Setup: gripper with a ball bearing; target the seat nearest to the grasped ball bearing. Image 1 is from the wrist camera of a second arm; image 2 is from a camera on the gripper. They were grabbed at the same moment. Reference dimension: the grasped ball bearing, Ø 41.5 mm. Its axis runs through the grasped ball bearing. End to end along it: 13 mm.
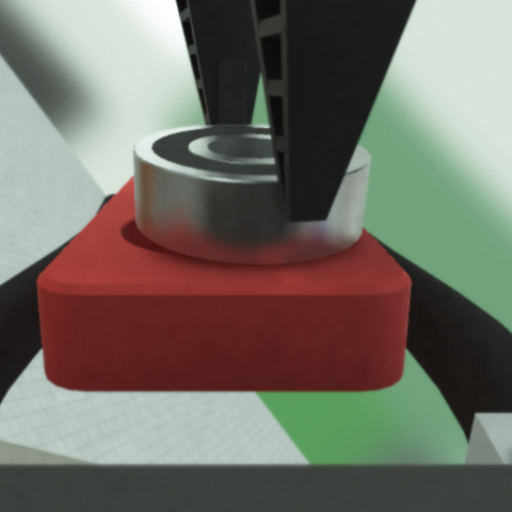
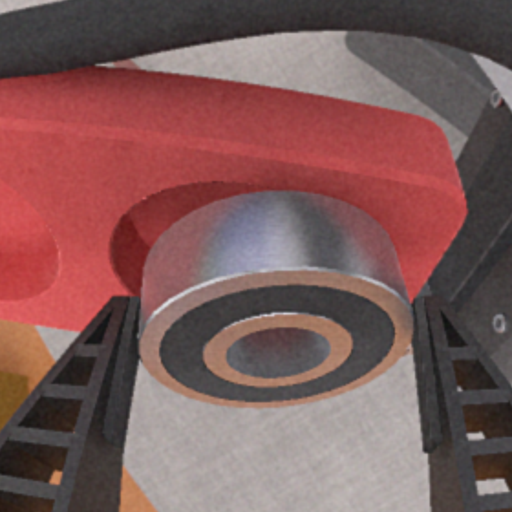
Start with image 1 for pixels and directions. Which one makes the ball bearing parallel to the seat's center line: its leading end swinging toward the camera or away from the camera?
Toward
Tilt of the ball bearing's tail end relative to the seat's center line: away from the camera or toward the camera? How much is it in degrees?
Toward, 7 degrees
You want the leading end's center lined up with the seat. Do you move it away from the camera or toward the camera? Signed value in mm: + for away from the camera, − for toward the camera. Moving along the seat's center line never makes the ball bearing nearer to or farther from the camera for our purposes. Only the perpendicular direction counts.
7
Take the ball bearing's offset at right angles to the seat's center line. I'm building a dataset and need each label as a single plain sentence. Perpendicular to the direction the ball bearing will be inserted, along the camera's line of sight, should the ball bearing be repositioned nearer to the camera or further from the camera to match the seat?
It should be repositioned further from the camera.
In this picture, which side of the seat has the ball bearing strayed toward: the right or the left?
It has strayed toward the right.
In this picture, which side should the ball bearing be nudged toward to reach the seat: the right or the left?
It should be nudged toward the left.
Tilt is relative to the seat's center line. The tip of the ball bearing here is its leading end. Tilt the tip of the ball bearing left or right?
Right
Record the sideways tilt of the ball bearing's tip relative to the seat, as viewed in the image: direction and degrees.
Left, 2°
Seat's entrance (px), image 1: (229, 226)
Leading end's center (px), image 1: (248, 216)
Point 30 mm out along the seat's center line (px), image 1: (229, 69)
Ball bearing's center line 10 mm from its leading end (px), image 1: (250, 164)
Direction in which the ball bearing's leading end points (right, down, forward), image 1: [-0.03, 0.93, 0.36]
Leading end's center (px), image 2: (271, 284)
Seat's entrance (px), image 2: (230, 274)
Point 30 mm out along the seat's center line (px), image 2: (213, 443)
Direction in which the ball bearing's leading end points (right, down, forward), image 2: [-0.13, -0.79, 0.60]
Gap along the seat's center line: 4 mm
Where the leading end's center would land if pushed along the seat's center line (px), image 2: (272, 266)
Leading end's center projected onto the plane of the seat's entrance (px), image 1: (248, 235)
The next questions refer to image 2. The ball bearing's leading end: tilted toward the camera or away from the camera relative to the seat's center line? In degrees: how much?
Away, 1 degree
